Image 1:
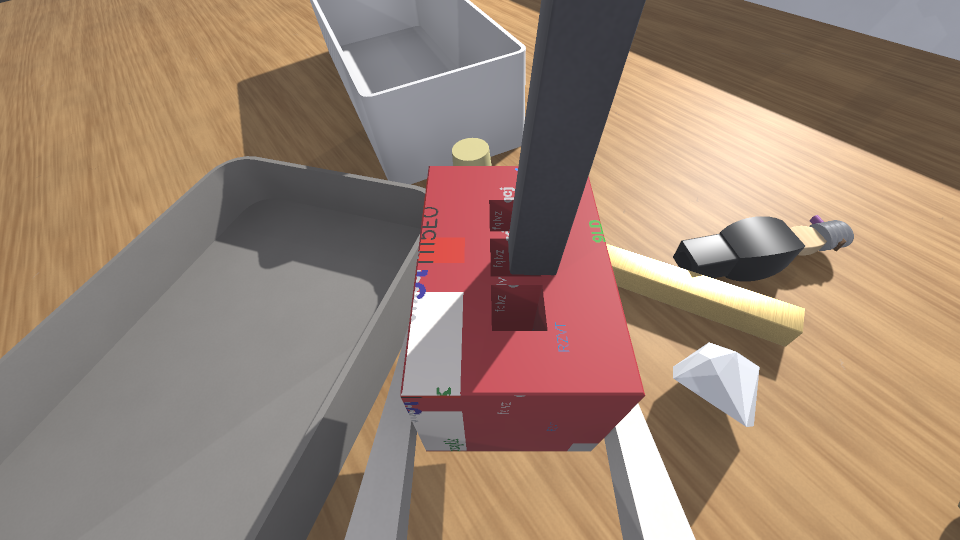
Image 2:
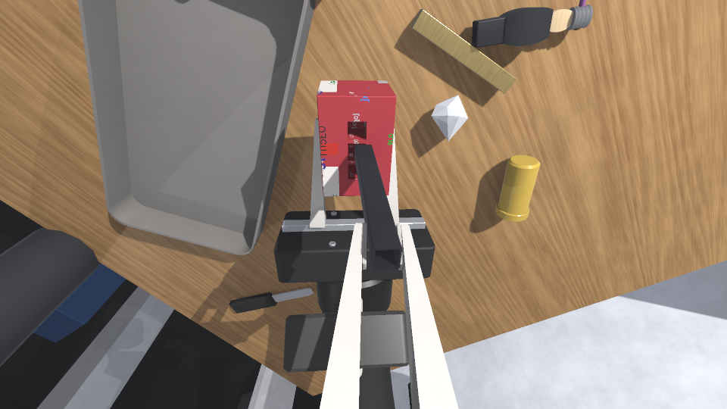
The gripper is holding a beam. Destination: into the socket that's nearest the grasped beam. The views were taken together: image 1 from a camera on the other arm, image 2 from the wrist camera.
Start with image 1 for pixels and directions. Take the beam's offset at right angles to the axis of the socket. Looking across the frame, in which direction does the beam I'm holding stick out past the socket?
To the right.
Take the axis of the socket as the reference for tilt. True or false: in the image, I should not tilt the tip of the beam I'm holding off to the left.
True
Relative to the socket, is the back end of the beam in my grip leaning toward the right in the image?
Yes
